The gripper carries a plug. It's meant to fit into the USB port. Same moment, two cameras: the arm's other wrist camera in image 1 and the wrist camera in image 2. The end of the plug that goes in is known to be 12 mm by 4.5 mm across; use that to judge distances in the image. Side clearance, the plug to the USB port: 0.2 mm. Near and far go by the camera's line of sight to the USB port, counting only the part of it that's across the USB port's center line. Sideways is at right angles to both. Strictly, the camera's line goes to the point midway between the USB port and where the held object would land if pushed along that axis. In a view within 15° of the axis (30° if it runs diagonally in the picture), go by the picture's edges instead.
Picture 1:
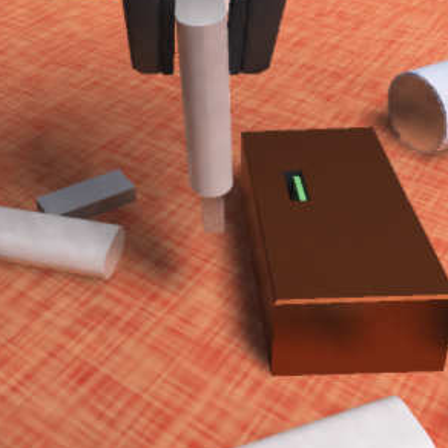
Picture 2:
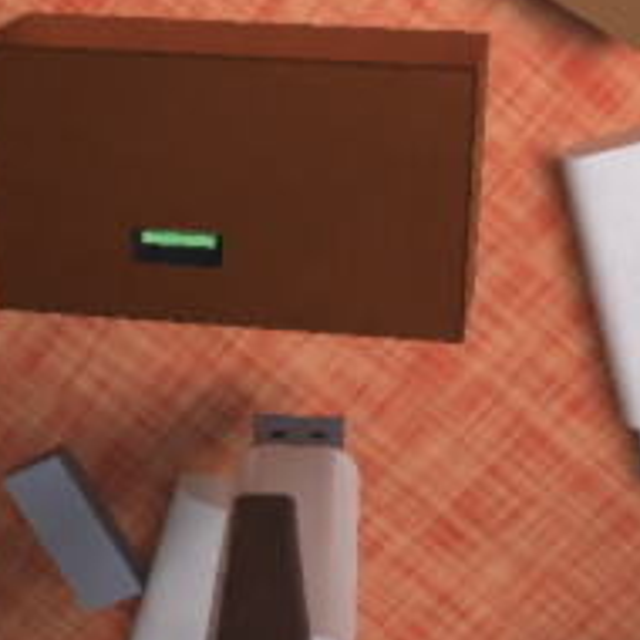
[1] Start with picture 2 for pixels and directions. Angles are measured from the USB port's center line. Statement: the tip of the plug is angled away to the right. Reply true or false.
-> false

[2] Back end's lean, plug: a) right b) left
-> a

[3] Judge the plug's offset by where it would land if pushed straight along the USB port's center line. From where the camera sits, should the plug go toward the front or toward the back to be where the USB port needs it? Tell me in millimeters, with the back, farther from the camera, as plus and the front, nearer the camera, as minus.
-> -10.9 mm

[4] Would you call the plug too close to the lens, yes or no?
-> No

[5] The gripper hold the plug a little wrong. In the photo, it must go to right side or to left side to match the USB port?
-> Left side
